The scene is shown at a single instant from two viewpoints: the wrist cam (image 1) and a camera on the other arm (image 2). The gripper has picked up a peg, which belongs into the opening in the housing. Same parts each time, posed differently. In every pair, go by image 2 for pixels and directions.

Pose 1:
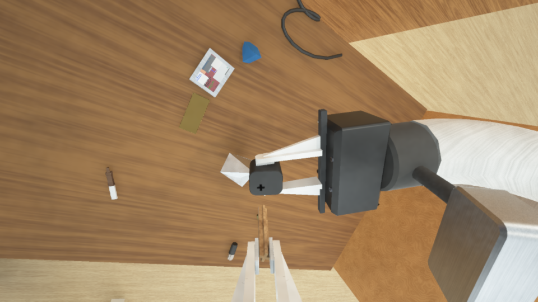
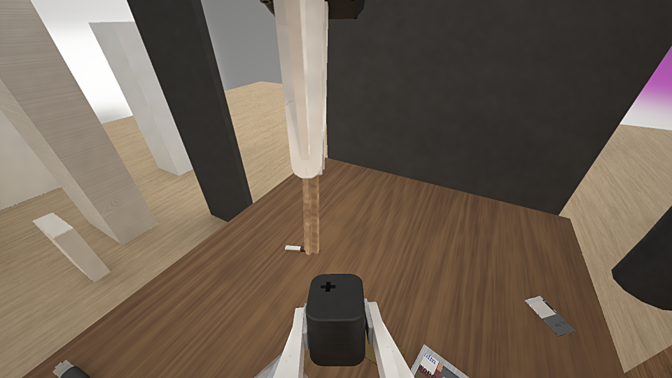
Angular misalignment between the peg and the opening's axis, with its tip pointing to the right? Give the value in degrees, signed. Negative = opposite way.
-3
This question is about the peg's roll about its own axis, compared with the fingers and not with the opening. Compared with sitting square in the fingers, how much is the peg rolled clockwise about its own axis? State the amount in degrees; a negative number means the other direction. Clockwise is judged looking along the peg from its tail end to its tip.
24
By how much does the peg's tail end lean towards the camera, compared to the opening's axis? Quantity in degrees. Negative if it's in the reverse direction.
1
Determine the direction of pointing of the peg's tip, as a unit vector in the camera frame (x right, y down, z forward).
[-0.02, 0.95, 0.30]

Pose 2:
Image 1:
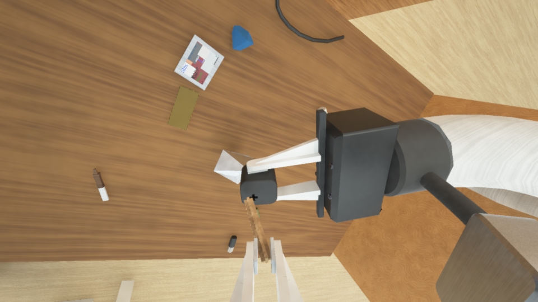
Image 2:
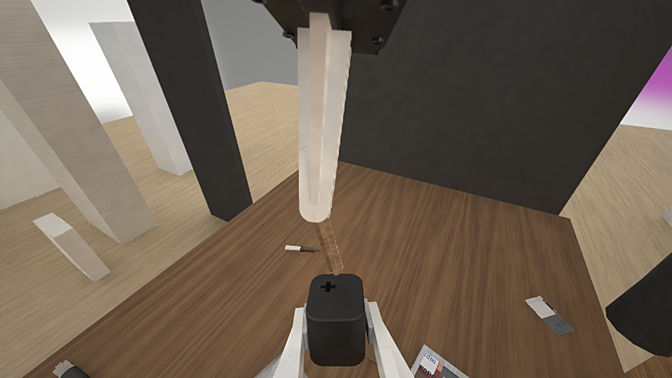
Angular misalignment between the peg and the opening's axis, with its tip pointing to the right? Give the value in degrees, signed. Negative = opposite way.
10
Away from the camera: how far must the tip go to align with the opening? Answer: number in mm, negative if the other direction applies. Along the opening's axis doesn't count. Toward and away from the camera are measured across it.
-3.8
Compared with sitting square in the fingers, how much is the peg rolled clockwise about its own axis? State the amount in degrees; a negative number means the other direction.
-3
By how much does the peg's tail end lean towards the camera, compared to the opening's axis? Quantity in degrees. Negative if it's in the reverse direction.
14
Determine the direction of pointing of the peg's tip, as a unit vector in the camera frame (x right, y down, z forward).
[0.20, 0.83, 0.52]

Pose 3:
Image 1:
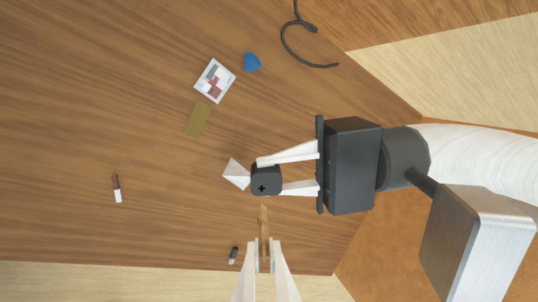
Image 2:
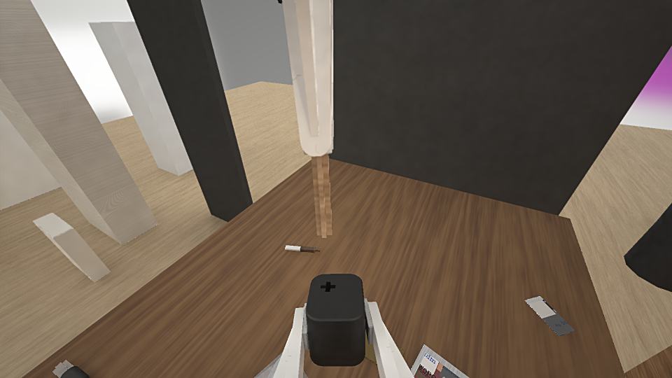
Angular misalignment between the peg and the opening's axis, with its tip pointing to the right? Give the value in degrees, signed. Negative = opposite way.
0
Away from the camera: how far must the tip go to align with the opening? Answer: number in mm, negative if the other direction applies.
0.0
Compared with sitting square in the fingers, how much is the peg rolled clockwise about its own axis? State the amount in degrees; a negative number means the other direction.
0
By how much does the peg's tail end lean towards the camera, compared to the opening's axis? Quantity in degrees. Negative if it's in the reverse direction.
0
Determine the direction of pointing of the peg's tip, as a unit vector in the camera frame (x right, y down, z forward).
[0.04, 0.95, 0.30]

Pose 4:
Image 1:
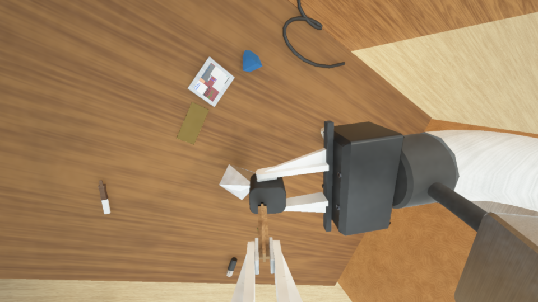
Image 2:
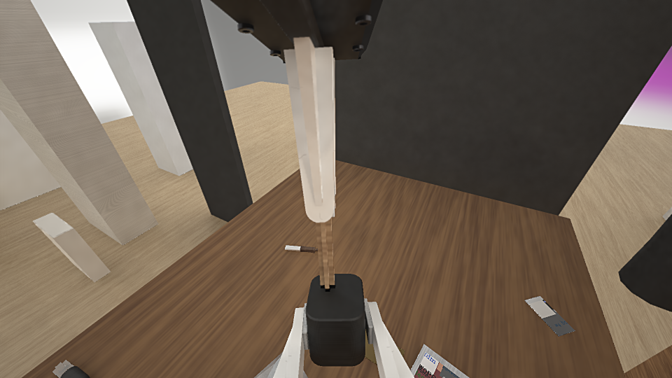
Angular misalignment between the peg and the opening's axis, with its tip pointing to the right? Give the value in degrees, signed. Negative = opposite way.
0
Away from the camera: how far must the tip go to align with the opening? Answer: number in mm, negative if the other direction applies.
0.0
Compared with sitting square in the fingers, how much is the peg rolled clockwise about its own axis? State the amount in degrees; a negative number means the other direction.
0
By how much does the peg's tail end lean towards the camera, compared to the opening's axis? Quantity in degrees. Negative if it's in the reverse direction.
0
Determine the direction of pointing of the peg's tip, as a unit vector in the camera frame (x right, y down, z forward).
[0.04, 0.95, 0.30]

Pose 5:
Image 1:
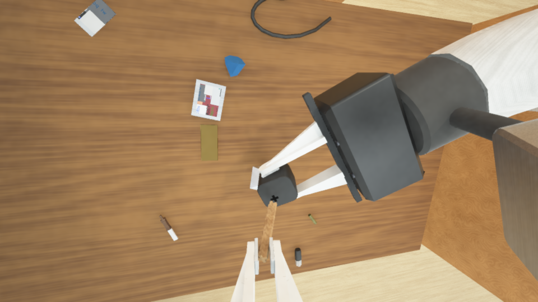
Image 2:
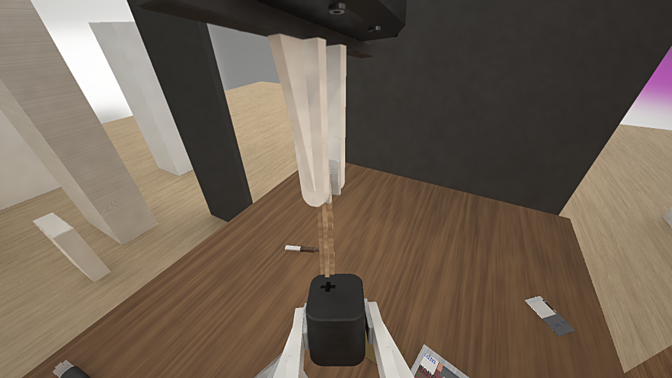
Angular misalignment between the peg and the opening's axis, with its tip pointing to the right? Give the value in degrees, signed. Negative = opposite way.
-1
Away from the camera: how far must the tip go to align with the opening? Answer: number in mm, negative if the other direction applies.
-1.5
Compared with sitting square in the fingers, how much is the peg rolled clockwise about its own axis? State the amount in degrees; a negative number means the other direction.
-26
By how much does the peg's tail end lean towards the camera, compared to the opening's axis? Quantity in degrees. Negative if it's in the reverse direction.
-8
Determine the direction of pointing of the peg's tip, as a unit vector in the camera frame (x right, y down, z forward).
[0.03, 0.99, 0.16]
